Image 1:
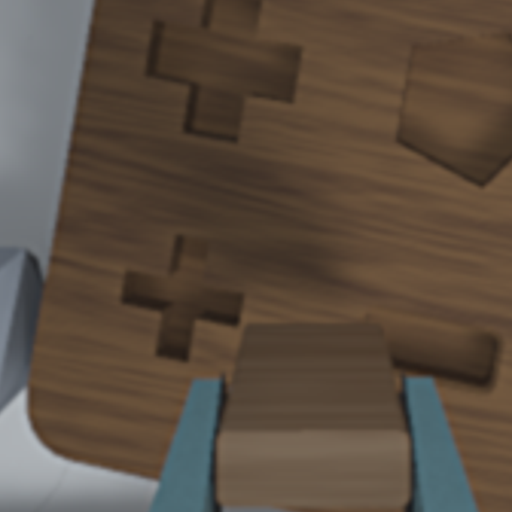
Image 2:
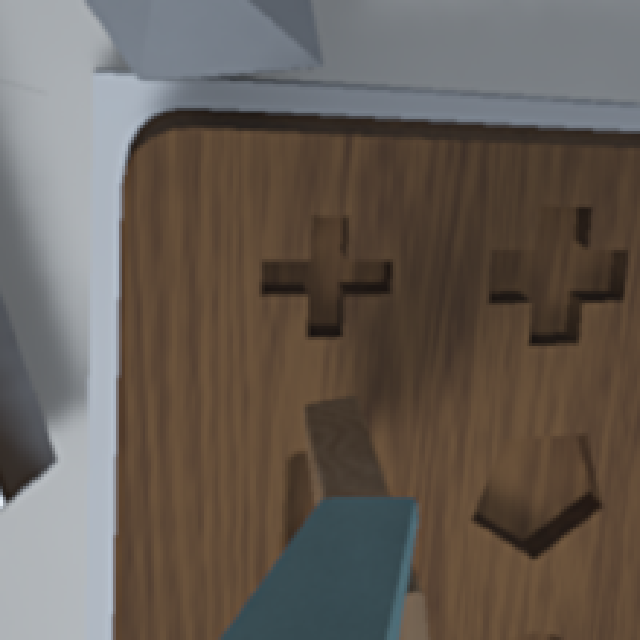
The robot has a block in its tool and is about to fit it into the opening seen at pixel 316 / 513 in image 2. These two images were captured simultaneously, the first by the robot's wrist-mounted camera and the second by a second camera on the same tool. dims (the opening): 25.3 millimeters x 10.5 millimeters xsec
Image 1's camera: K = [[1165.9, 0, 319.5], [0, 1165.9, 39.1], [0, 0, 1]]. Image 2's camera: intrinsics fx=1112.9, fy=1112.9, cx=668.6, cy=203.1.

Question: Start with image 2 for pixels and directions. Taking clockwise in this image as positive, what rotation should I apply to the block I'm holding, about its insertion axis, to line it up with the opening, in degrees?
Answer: +10°

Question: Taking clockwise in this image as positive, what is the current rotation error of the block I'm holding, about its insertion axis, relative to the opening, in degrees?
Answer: -10°

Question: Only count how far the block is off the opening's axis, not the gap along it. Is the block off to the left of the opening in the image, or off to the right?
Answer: It's off to the right.

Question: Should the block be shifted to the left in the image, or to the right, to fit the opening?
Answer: It should be shifted to the left.

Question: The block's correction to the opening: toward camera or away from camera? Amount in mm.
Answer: Away from camera, 18.5 mm.

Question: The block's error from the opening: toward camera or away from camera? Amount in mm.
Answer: Toward camera, 18.5 mm.

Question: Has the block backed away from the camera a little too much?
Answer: No

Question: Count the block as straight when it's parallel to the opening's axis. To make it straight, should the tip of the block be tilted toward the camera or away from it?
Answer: The tip should be tilted 7° away from the camera.

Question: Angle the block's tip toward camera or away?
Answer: away
